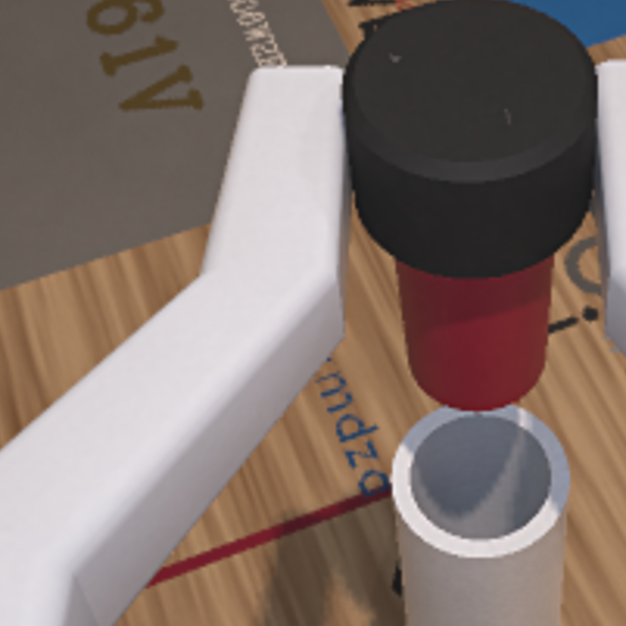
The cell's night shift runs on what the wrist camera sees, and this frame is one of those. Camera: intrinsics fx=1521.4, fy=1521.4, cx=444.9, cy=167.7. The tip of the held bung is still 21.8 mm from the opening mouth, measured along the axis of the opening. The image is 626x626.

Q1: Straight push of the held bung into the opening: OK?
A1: Yes. It's lined up and straight, so guide it straight in.
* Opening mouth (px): (480, 475)
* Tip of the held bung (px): (476, 352)
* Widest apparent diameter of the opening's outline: 141 px
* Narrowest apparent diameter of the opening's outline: 125 px
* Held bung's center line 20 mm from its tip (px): (473, 213)
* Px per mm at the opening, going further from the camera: 8.7
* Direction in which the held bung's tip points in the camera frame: [0.03, 0.66, 0.75]
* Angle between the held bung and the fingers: 90°
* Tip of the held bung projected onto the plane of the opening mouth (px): (479, 473)
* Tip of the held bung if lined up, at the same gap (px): (477, 355)
